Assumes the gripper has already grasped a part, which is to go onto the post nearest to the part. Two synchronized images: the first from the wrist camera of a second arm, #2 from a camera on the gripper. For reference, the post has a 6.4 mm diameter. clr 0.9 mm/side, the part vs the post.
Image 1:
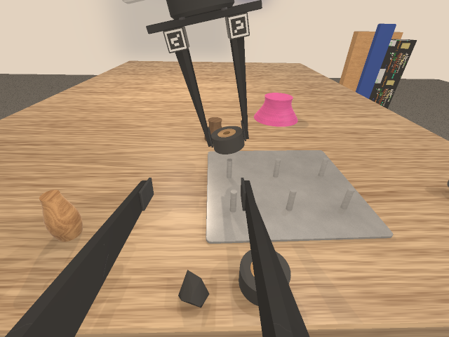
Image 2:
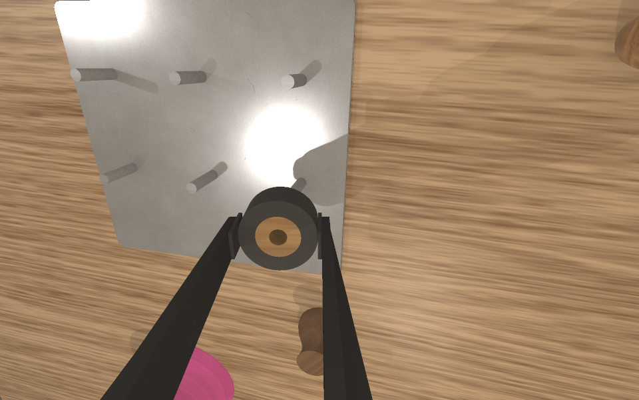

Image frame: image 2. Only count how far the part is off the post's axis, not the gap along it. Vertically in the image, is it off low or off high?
Low
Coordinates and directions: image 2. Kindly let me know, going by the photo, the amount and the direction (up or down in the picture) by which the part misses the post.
Down, 5.7 mm
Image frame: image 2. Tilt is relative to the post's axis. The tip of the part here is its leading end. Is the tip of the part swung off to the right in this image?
No.
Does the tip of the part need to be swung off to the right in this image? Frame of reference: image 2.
Yes.
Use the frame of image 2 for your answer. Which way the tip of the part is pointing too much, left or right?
It points too much to the left.
